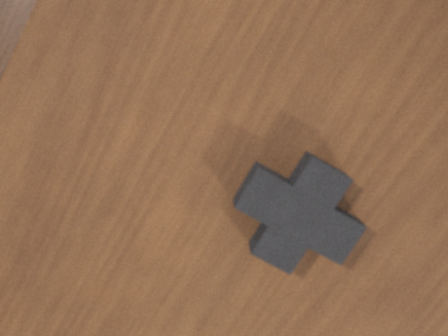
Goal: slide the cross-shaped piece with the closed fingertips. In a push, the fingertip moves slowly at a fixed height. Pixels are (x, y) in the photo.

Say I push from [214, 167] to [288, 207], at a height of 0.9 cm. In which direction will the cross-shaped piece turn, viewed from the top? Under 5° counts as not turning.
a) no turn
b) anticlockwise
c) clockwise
a
